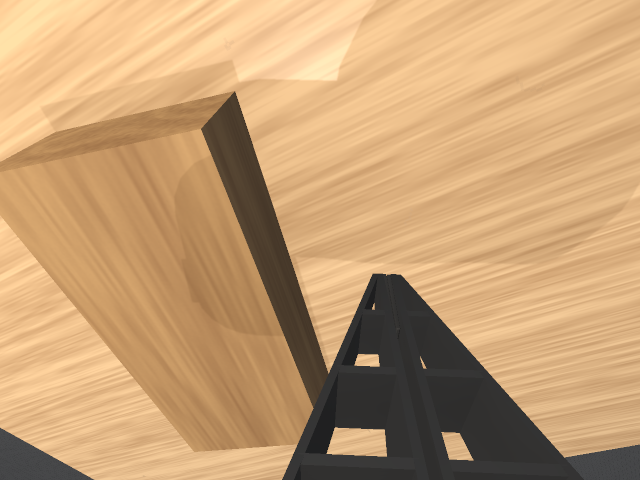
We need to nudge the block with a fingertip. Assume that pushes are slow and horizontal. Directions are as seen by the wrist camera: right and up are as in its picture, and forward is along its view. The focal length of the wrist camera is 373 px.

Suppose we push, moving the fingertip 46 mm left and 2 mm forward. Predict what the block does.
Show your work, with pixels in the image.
The push goes from (384, 286) to (232, 286).
In the image, it goes mostly left.
The center of mass is at (210, 309).
The push's line passes above the center of mass.
Pushing left, above the center of mass, turns it counterclockwise.
Answer: It slides, and turns counterclockwise by about 5° (seen from above).
